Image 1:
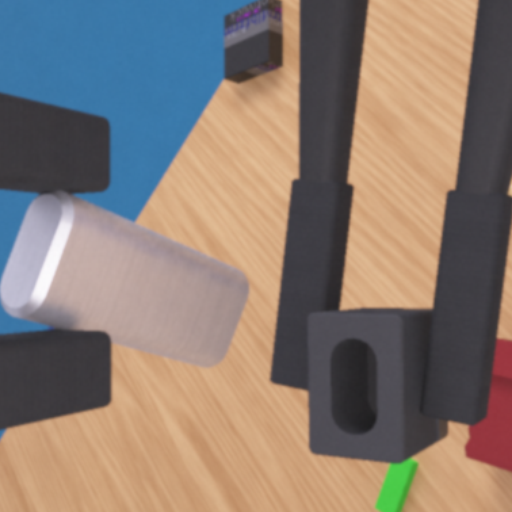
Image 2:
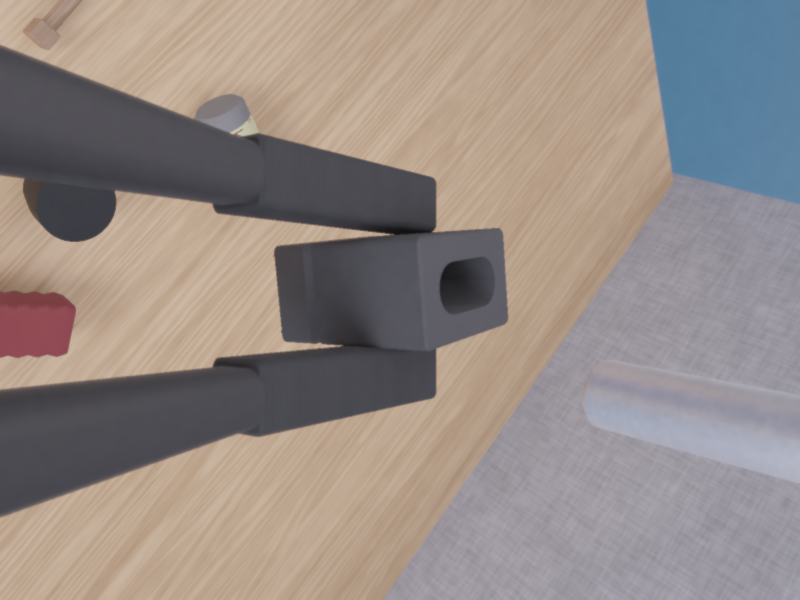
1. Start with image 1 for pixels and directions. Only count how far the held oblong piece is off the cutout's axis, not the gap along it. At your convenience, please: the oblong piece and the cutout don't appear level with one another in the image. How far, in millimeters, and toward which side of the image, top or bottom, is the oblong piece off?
Toward the top, 15.5 mm
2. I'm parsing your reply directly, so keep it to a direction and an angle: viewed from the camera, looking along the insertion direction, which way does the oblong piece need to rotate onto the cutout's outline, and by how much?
counterclockwise 17.4°
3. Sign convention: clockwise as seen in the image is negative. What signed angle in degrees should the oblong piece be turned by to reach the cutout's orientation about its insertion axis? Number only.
17.4
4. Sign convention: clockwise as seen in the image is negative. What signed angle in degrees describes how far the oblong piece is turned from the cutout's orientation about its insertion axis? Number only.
-17.4
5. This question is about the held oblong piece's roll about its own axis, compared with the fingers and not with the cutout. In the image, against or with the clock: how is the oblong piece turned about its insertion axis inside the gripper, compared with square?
with the clock
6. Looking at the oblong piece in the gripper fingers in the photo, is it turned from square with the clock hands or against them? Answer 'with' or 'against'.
with
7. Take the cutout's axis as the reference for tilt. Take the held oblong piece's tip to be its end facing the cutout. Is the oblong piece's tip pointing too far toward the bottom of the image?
Yes
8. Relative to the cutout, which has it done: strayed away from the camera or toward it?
away
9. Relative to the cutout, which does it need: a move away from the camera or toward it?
toward
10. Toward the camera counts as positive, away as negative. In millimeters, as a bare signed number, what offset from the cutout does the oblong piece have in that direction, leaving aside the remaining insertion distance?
-8.9
